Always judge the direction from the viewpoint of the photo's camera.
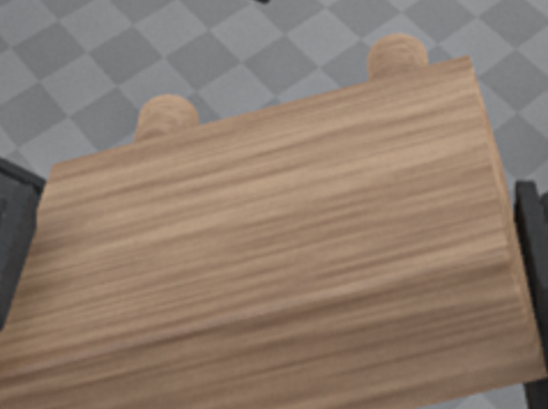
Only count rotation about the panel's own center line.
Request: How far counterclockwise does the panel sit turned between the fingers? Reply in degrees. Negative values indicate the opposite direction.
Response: 16.4
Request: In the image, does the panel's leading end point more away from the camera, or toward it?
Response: away
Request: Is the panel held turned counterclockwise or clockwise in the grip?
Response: counterclockwise
